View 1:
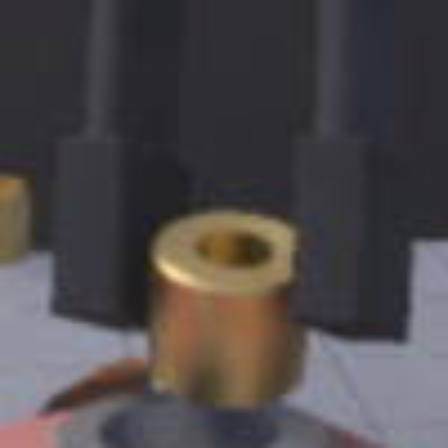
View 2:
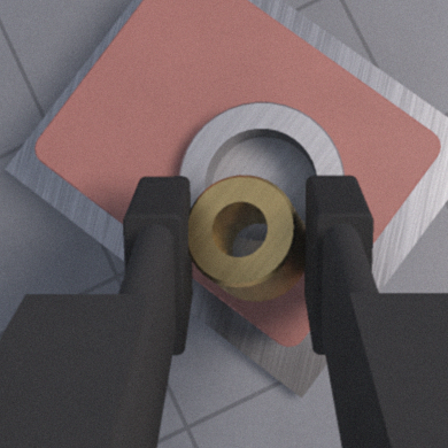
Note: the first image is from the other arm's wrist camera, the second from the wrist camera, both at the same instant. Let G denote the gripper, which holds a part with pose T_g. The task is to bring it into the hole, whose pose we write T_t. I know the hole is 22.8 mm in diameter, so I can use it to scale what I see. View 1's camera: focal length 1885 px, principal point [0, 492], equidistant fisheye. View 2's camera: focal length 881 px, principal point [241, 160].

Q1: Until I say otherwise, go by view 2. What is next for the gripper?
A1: Tilt the part's tail end 8° right and 12° down in the image, pivoting on its lower end. Shift the part 13.0 mm up in the image. Then guide it straight in.
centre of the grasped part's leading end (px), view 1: [226, 364]
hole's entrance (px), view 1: [189, 431]
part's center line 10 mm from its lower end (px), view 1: [231, 296]
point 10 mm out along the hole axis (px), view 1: [188, 354]
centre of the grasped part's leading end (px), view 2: [257, 249]
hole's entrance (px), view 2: [261, 184]
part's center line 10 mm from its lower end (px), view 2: [247, 237]
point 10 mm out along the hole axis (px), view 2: [258, 180]
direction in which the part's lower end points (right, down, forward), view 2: [0.21, 0.30, 0.93]
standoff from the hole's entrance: 4.8 mm
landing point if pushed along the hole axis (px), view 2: [259, 249]
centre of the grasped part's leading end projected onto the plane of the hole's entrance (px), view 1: [226, 399]
